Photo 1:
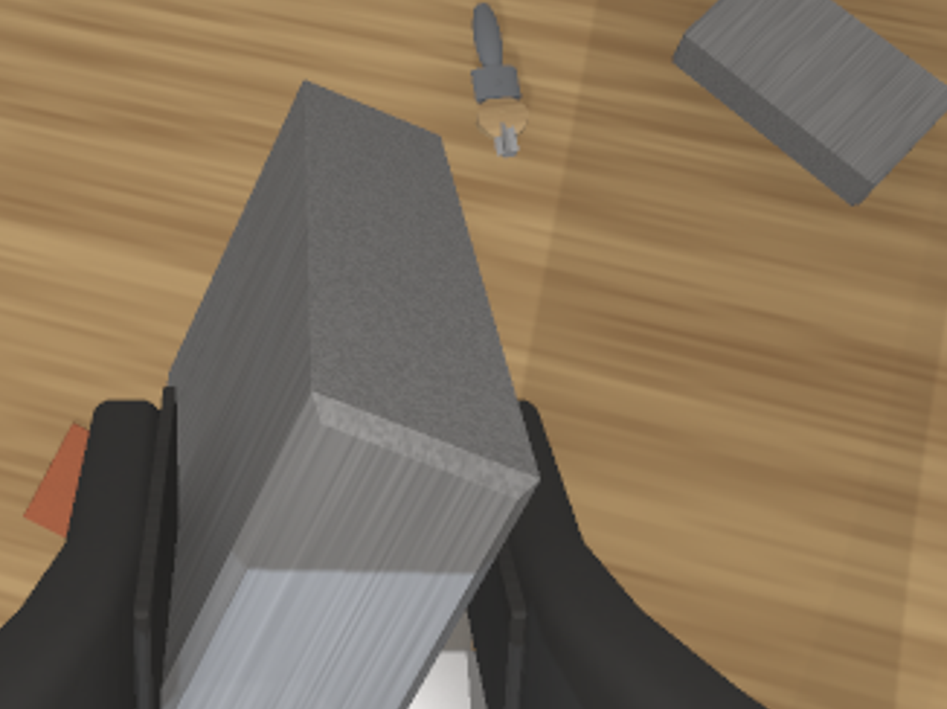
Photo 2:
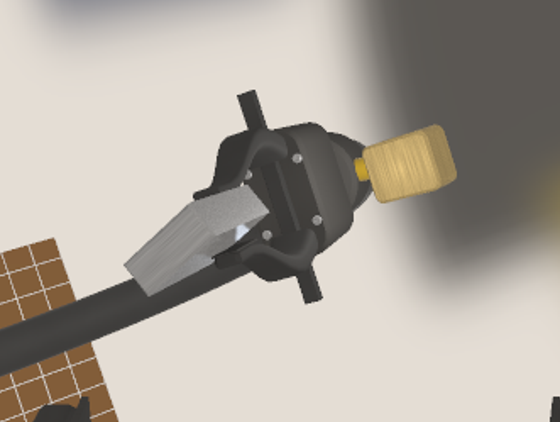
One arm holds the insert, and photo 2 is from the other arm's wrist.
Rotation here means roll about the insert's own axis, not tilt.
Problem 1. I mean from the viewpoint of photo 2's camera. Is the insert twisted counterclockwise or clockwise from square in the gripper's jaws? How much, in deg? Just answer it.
Counterclockwise, 23°
